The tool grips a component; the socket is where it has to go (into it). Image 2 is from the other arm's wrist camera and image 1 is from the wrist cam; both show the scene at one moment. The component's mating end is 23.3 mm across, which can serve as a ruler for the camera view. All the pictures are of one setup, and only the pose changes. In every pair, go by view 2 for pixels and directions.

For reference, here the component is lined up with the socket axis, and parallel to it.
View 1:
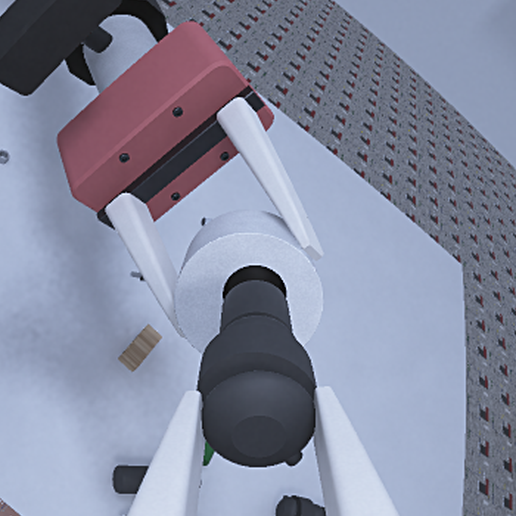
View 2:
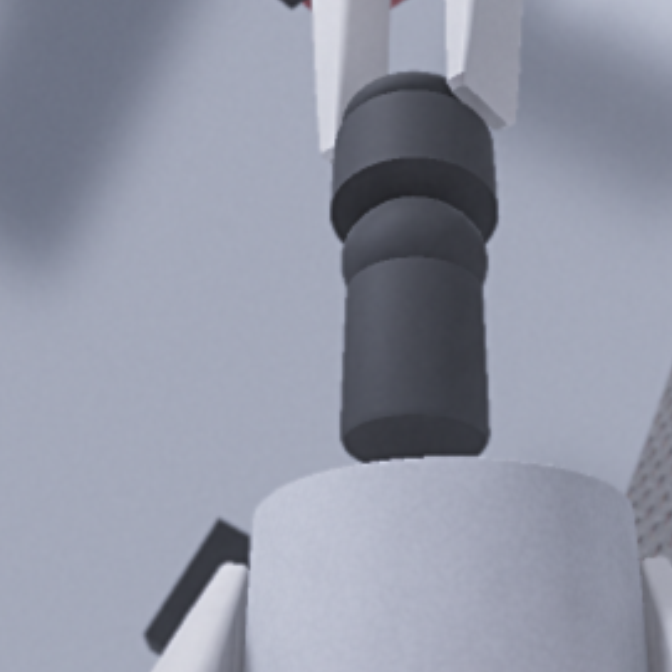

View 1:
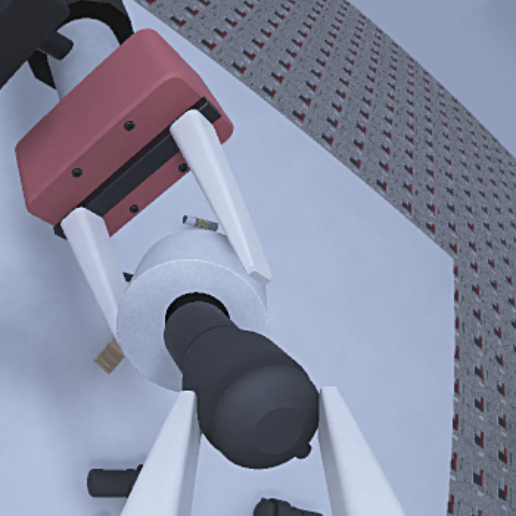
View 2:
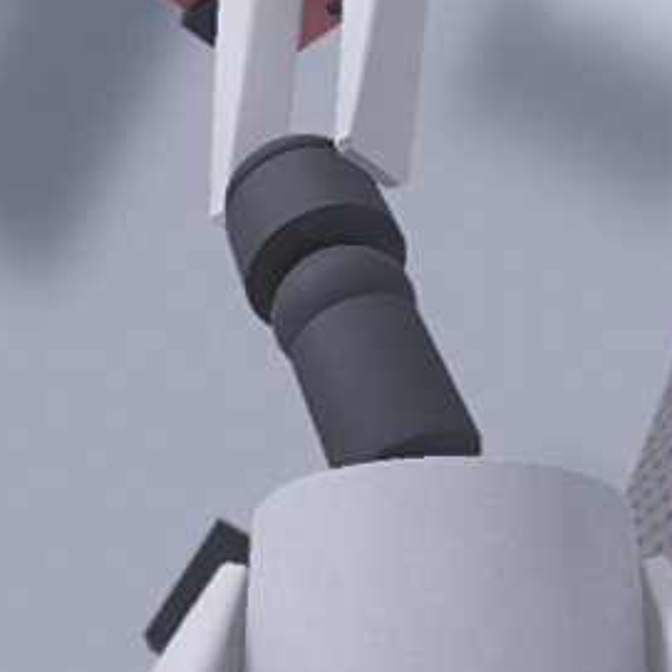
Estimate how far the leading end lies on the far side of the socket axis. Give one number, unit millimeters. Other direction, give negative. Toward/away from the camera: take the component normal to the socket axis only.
-0.1

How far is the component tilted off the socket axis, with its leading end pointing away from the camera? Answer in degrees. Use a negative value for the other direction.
-8
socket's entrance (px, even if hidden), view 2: (415, 526)

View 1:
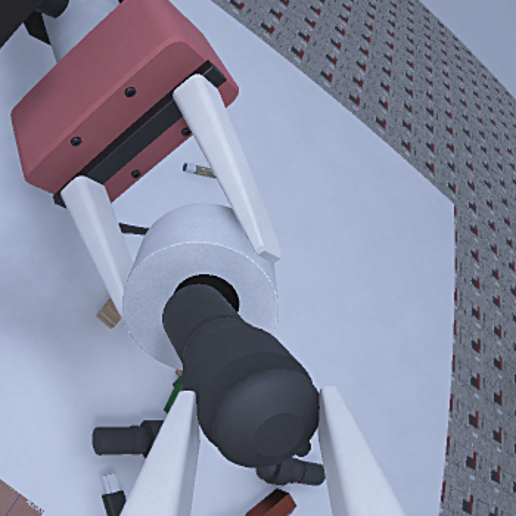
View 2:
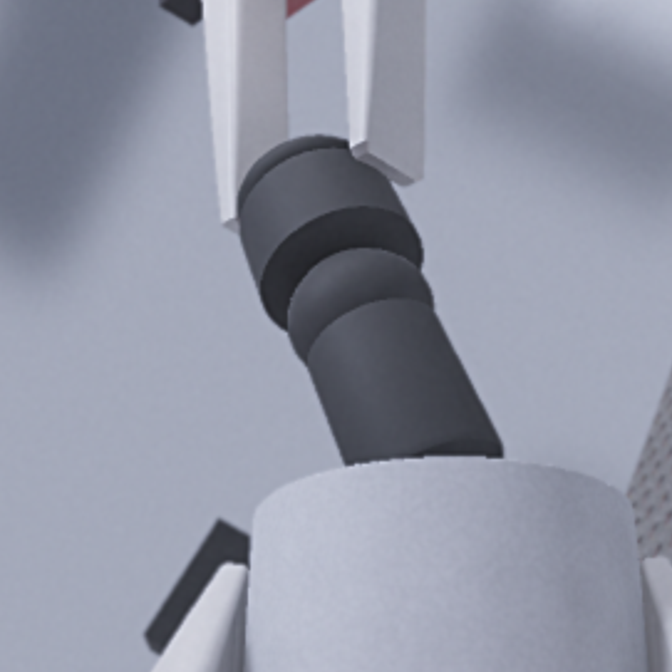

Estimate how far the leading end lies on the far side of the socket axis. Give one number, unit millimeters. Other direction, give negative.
-1.8

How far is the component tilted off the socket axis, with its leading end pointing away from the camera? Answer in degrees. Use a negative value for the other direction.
-7
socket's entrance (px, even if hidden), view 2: (415, 526)

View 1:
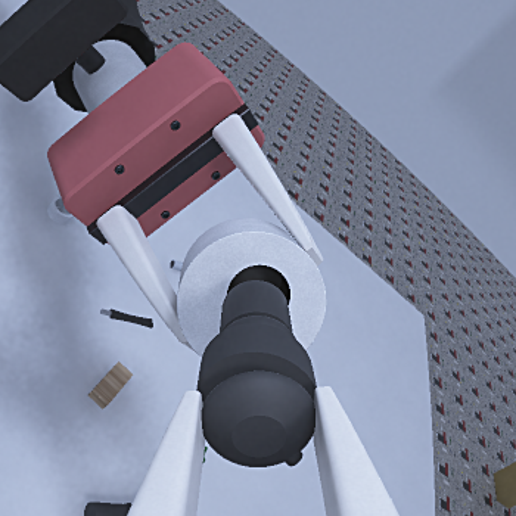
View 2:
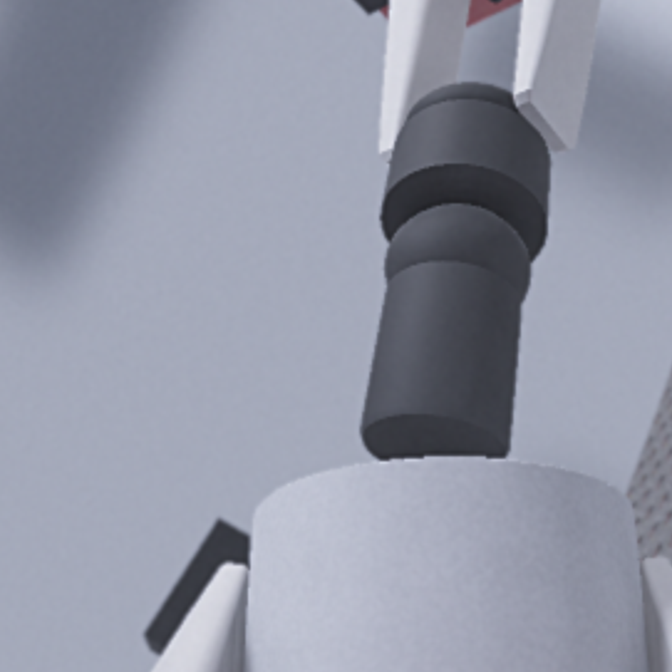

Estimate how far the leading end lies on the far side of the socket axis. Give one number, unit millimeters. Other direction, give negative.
-0.6

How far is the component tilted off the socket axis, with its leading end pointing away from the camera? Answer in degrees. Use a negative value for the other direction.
-2
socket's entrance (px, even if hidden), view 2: (415, 526)

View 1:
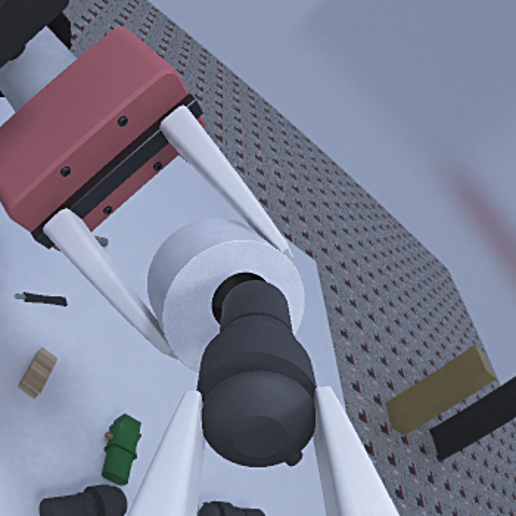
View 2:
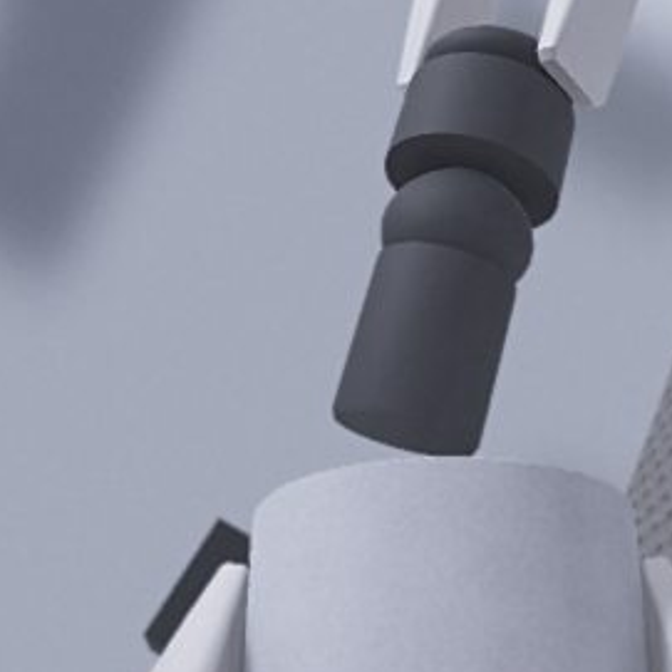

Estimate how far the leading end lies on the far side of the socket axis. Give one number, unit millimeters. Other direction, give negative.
-2.0

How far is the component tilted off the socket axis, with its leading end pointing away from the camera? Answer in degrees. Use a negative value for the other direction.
12
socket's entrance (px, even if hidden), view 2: (415, 526)
